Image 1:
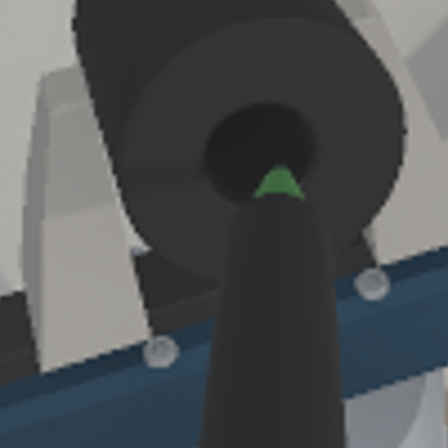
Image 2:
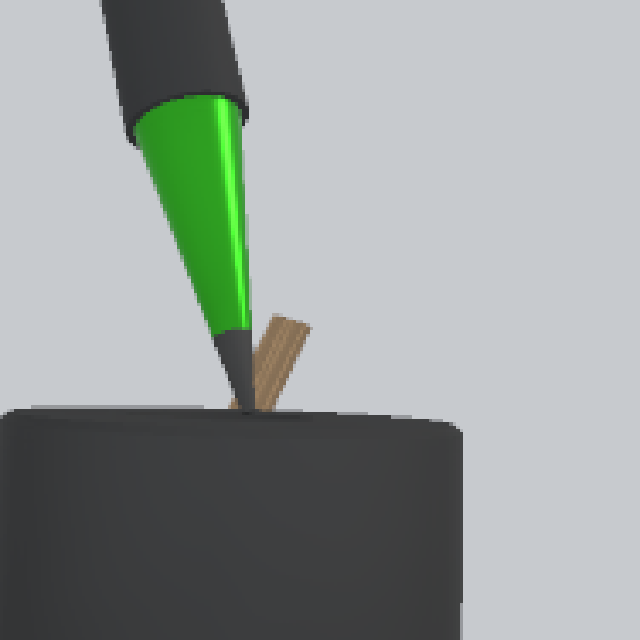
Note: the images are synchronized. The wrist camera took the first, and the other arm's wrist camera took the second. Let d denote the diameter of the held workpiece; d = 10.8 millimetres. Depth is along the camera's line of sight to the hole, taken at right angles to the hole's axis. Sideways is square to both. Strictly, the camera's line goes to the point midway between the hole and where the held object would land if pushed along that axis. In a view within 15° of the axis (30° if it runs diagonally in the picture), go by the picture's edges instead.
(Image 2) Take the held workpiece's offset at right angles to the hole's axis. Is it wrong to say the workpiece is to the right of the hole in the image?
No
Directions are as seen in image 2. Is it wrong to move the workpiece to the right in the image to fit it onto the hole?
Yes
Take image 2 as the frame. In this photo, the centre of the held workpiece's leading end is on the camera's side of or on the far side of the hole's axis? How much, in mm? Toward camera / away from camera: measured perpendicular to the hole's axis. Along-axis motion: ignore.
1 mm to the camera's side
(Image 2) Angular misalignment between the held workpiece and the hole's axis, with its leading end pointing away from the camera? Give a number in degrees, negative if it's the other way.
-15
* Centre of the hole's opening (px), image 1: [260, 158]
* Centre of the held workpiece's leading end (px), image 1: [279, 164]
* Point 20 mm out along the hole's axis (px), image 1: [306, 250]
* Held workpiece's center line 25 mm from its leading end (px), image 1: [277, 241]
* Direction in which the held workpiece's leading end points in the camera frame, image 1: [0.02, -0.13, 0.99]
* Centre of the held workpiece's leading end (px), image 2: [248, 412]
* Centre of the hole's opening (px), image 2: [220, 415]
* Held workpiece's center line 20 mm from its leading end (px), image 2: [199, 182]
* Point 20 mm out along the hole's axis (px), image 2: [228, 165]
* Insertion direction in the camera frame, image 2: [-0.03, 0.99, -0.10]
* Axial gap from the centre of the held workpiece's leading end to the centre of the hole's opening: 0 mm
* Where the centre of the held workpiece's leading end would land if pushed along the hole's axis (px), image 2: [248, 417]
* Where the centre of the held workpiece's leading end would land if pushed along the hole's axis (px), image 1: [279, 163]
